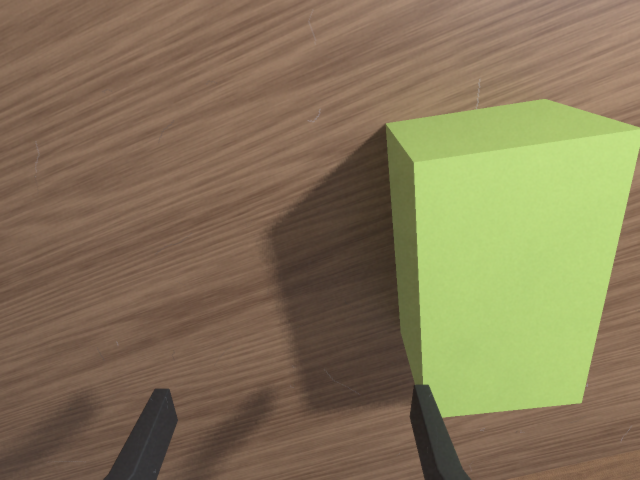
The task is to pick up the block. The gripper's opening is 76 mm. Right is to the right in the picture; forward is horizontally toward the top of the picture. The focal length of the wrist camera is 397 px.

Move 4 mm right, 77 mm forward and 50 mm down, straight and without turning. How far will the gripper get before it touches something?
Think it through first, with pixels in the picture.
Path of the gripper's tip: (292, 403) to (305, 125)
Height above the table: 59 mm to 9 mm
After 21 mm, a finger hits the block at (420, 317).
Answer: About 21 mm

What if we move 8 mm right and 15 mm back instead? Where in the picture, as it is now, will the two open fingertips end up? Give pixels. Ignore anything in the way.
(205, 436) and (430, 433)

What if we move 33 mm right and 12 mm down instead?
(279, 375) and (497, 371)
